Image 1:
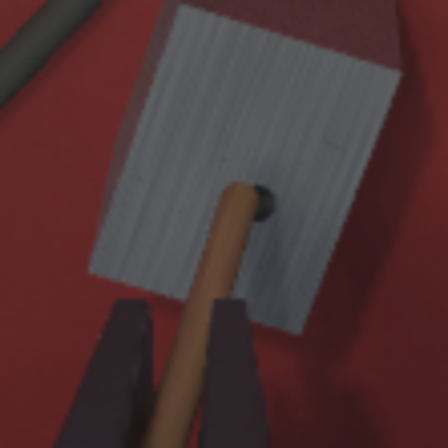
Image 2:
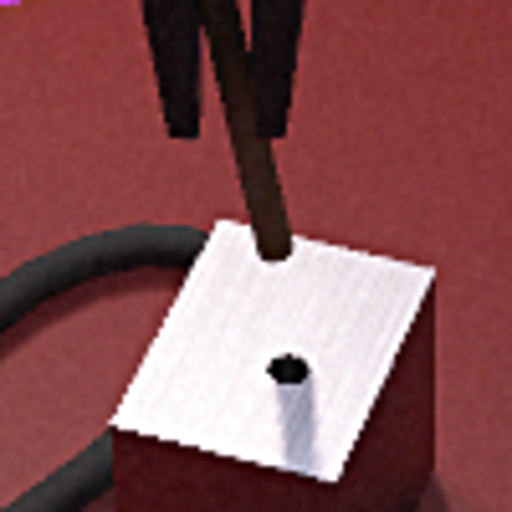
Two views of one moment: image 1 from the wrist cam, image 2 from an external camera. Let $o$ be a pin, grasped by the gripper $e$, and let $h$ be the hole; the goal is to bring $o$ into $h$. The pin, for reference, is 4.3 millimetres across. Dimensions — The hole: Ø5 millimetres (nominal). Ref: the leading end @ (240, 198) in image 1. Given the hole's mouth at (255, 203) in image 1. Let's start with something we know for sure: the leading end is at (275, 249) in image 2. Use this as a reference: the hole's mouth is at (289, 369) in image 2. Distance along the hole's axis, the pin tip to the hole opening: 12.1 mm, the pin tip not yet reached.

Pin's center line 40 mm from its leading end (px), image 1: (166, 437)
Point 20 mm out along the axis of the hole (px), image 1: (250, 292)
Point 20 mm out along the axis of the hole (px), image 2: (286, 240)
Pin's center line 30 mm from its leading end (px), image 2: (233, 67)
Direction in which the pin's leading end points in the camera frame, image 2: [0.25, 0.74, 0.63]
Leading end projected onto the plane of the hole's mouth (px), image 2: (277, 326)
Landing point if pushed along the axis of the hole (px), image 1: (243, 148)
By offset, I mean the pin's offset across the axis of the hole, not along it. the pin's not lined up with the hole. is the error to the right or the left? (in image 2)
to the left
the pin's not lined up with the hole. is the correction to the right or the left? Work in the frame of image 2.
to the right
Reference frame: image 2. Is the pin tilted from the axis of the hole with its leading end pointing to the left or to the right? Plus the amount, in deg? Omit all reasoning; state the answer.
Right, 8.1°
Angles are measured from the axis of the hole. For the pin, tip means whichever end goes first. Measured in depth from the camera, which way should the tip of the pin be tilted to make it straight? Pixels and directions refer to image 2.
Toward the camera
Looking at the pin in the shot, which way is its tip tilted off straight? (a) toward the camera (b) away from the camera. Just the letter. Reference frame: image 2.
b
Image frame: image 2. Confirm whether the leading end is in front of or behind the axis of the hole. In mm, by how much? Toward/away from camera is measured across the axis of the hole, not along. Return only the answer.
Behind, 7.2 mm
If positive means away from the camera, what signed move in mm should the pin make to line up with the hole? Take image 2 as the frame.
-7.2 mm
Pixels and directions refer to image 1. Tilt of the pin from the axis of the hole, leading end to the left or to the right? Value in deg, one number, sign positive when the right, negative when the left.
7.7
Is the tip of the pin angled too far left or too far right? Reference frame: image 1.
Too far right
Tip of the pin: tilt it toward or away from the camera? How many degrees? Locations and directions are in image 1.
Away, 5.8°
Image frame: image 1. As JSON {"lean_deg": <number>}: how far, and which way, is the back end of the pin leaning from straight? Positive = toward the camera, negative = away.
{"lean_deg": -5.8}
